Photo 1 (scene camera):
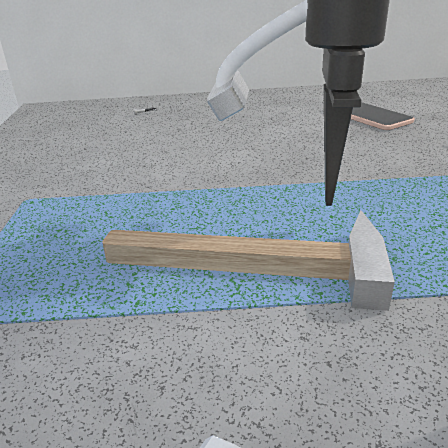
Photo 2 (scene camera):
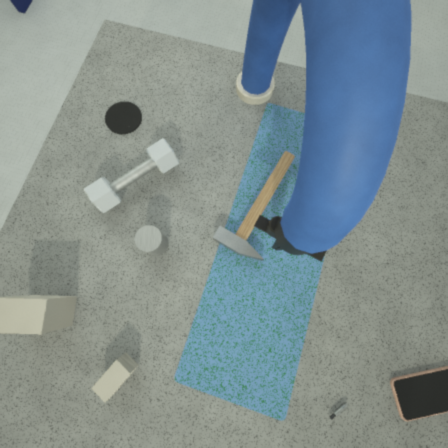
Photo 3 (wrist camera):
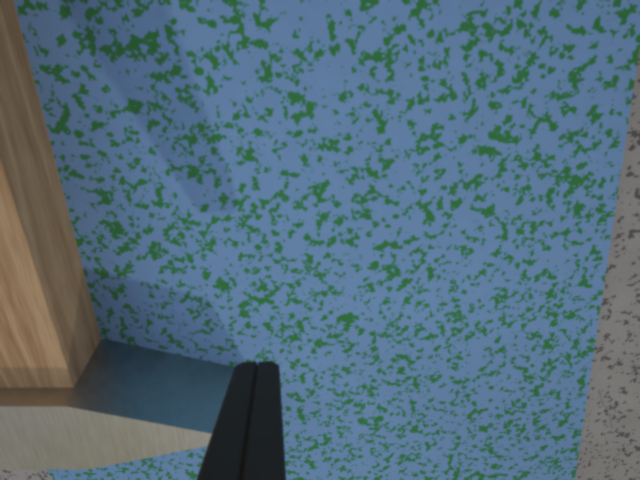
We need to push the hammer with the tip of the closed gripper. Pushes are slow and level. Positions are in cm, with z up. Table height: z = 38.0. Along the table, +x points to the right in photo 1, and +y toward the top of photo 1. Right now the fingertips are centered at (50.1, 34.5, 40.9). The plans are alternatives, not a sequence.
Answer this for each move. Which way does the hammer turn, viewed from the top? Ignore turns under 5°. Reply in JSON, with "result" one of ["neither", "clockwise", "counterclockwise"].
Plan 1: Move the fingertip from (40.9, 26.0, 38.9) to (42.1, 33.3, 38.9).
{"result": "clockwise"}
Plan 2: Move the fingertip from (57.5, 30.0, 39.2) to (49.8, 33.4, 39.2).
{"result": "counterclockwise"}
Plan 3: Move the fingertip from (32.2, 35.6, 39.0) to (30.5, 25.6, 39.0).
{"result": "counterclockwise"}
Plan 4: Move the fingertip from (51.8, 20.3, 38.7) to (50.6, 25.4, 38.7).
{"result": "neither"}
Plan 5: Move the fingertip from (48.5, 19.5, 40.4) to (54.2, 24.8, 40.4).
{"result": "counterclockwise"}
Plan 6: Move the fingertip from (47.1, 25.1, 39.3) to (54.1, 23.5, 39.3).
{"result": "counterclockwise"}
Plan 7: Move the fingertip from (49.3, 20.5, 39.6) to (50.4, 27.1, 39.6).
{"result": "neither"}
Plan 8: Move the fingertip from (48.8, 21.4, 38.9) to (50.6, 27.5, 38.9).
{"result": "neither"}
